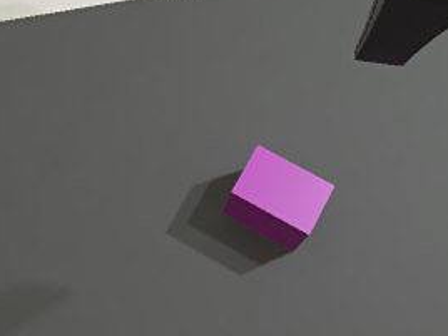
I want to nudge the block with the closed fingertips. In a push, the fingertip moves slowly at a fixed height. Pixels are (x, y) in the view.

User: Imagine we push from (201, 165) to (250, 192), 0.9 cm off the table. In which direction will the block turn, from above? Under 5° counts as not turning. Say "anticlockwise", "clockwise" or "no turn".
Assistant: no turn
